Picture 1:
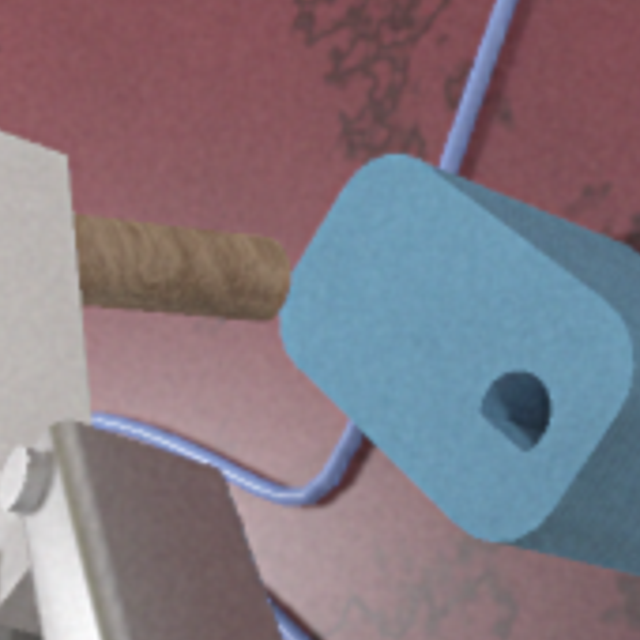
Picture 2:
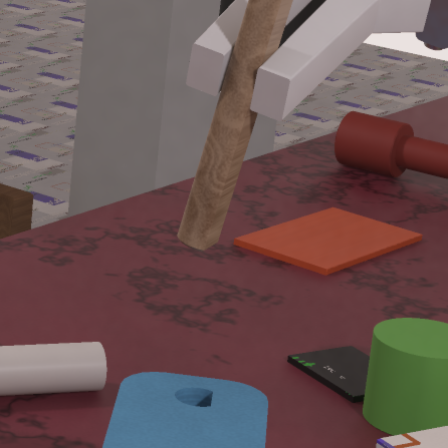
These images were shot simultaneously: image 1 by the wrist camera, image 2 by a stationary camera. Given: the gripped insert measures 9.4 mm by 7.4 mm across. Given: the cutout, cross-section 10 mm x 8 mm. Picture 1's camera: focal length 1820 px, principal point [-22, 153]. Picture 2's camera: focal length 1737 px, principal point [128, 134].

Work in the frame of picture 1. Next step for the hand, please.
Tilt the gripped insert's tail end 9° toward the top of the picture and 5° toward the viewer, pivoting on its tip. Twist it 18° anticlockwise, as seen from its tail end. Move the gripped insert 6 mm toward the bottom of the picture and 7 mm toward the viewer. Then push it straight in.
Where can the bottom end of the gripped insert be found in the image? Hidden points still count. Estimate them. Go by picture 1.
[266, 280]
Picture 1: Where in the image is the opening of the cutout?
[514, 412]
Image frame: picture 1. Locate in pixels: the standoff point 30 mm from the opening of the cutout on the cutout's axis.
[343, 360]
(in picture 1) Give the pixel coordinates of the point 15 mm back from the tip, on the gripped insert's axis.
[154, 268]
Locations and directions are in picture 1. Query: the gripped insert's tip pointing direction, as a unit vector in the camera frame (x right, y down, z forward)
[0.86, 0.12, 0.49]
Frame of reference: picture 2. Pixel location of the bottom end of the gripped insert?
[198, 243]
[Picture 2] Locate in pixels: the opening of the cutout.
[198, 397]
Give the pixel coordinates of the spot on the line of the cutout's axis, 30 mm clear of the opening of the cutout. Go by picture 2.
[212, 265]
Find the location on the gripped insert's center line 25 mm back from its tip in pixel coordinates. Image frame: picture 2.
[233, 130]
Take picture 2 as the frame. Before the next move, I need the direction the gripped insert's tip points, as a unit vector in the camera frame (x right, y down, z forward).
[-0.27, 0.92, 0.29]
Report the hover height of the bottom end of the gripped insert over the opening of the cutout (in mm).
37
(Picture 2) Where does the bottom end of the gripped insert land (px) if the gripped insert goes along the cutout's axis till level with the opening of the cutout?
[180, 411]
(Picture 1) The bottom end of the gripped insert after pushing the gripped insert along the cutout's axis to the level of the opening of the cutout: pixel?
[480, 350]
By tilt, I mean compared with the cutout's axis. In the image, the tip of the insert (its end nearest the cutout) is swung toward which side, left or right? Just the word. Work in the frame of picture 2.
left
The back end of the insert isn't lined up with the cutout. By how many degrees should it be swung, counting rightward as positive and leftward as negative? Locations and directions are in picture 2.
-10°
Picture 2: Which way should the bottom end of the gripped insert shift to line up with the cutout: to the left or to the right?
Right
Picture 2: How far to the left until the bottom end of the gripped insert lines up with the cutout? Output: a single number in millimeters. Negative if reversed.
-3
